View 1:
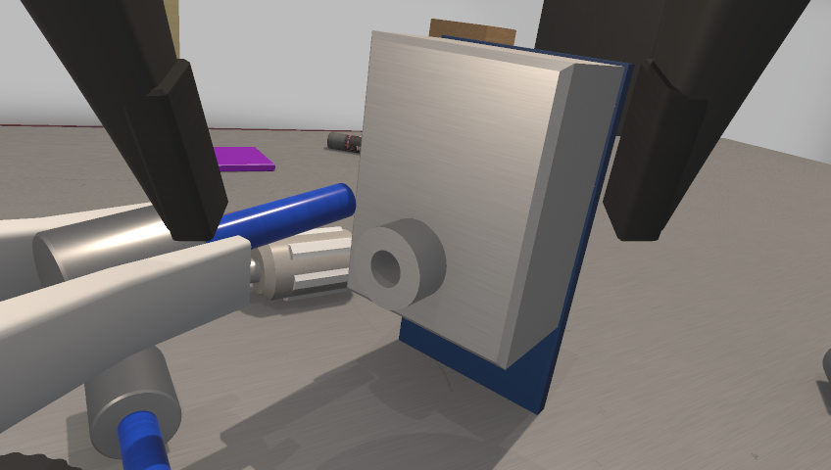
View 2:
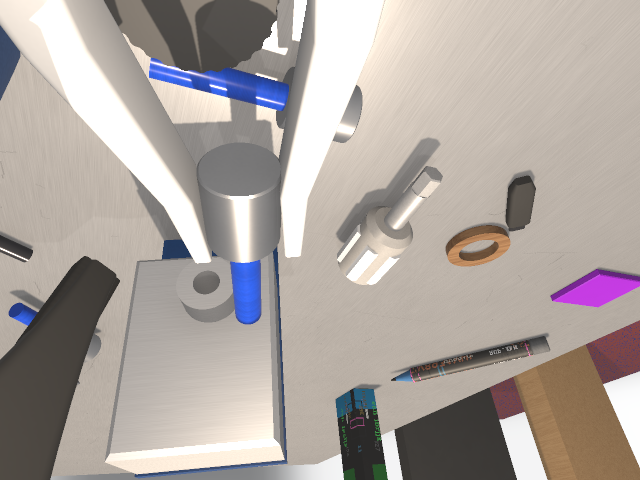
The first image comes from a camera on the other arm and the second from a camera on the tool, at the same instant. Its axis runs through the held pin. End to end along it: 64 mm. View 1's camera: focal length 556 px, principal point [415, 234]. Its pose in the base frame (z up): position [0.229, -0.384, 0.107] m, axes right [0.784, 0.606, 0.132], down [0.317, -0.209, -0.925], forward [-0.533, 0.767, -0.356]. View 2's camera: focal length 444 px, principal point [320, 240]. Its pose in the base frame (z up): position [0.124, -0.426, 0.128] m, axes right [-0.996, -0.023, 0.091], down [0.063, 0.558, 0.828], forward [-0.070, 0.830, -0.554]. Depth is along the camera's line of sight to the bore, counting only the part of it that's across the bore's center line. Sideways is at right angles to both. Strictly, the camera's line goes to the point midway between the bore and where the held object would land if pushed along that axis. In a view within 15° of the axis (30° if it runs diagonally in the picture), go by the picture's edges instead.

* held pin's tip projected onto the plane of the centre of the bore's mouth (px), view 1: [346, 199]
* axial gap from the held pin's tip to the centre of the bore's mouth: 0.7 mm
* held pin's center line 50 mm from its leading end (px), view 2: [242, 211]
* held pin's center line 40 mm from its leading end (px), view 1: [190, 246]
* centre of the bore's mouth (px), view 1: [385, 269]
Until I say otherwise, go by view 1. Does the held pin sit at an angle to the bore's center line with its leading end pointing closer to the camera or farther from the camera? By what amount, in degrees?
closer, 7.0°
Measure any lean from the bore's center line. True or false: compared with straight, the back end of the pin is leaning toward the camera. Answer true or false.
false
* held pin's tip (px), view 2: [248, 313]
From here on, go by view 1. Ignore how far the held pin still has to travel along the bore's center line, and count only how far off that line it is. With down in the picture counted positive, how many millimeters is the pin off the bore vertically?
-19.2 mm
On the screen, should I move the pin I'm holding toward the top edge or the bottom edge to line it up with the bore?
bottom
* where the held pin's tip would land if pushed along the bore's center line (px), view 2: [248, 314]
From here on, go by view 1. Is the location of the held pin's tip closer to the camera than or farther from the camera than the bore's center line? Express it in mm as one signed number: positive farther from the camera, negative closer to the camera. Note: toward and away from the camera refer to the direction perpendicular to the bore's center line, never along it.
5.7
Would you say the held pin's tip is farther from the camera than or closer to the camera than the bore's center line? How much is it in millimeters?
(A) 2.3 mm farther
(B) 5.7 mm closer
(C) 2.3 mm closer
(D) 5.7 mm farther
D
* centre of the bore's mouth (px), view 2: [206, 282]
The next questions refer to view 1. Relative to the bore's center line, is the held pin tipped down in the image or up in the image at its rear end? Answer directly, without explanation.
down
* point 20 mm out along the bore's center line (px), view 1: [325, 292]
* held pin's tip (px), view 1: [344, 200]
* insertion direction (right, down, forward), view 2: [-0.02, 0.56, 0.83]
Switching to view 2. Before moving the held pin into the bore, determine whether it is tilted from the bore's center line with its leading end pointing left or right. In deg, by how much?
left, 6.1°
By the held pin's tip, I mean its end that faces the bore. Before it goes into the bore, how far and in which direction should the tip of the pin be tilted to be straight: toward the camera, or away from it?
4.2° away from the camera
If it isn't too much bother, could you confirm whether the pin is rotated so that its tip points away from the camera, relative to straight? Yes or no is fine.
No
